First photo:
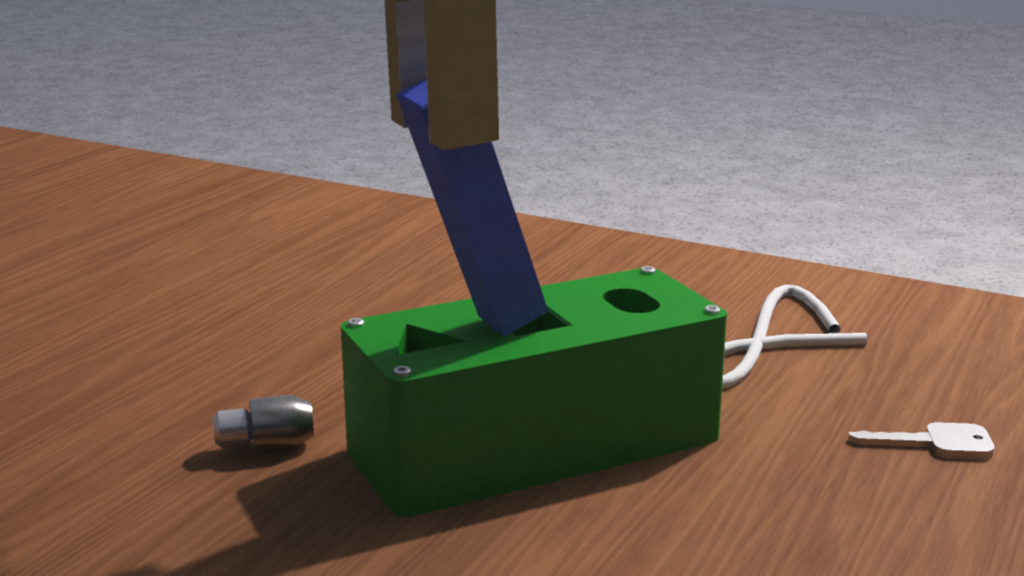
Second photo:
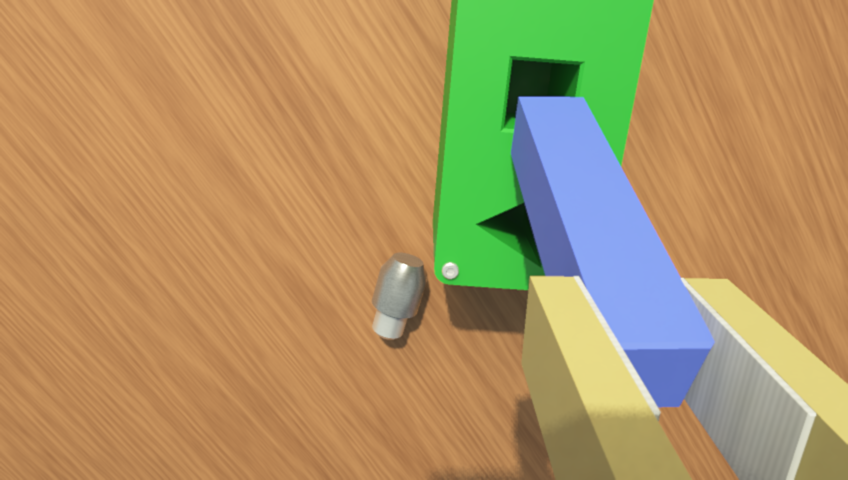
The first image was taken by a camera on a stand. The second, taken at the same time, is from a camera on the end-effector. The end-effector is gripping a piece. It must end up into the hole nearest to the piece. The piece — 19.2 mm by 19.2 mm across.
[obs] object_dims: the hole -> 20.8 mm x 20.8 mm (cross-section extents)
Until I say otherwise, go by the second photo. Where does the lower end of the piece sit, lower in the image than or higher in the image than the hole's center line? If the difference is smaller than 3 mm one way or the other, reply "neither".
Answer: Lower
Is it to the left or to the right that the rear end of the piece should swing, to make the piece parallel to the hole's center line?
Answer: Left
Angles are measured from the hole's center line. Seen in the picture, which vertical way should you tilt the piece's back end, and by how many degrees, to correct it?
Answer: Up, 20°
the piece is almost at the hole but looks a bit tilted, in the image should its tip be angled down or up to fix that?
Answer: its tip should be angled down.
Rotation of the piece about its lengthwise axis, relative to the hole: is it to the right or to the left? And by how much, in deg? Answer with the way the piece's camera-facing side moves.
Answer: Left, 3°
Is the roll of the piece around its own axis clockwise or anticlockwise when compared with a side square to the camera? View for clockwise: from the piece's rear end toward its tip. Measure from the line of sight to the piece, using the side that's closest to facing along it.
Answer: Clockwise
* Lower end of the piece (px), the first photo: x=513, y=315
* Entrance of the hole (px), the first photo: x=530, y=319
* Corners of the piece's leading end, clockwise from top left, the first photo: x=481, y=317, x=521, y=294, x=546, y=312, x=505, y=336
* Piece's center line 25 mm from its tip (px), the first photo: x=493, y=259
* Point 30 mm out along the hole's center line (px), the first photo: x=531, y=241
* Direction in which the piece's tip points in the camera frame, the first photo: [0.28, 0.80, 0.54]
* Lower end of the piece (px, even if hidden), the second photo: x=545, y=124
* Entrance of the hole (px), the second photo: x=541, y=97
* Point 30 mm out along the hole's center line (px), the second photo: x=563, y=110
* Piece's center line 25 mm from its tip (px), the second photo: x=563, y=170
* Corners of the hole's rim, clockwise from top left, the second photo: x=512, y=59, x=581, y=64, x=570, y=134, x=504, y=128
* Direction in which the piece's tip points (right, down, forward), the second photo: [-0.04, -0.65, 0.76]
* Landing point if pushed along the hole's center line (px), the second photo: x=543, y=123
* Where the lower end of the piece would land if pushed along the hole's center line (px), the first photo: x=513, y=324
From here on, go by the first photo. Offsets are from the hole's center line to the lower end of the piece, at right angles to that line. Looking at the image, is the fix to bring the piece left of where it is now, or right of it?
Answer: The fix is to bring it right.
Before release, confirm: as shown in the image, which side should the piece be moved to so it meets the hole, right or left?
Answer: Right
